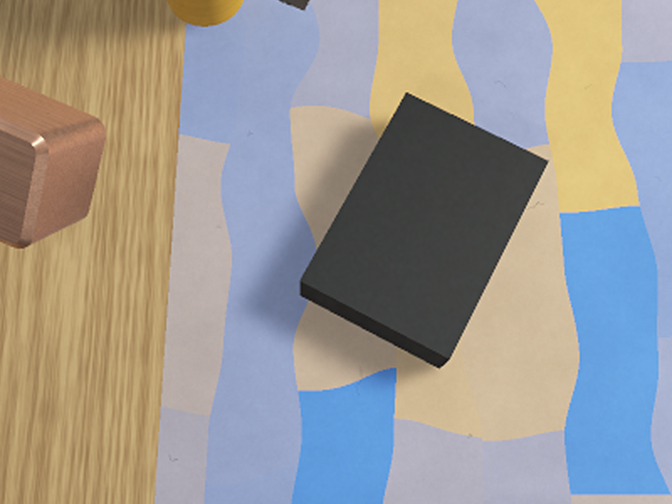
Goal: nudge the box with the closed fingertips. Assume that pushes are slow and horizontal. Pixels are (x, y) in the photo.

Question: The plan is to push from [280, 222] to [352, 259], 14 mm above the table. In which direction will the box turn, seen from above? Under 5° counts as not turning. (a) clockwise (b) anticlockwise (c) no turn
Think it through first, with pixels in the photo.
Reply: In the photo, it goes mostly right.
The center of mass is at [422, 229].
The push's line passes below the center of mass.
Pushing right, below the center of mass, turns it counterclockwise.
Answer: b
